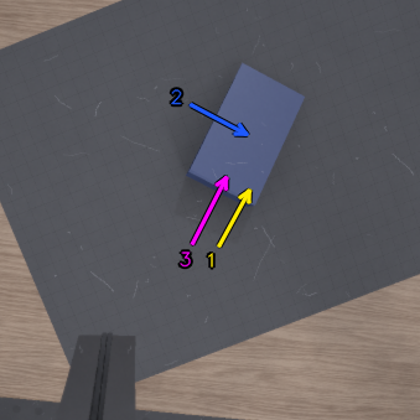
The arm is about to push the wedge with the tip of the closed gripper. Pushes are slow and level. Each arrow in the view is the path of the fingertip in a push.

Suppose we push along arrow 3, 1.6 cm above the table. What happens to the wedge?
It slides along with almost no turn.
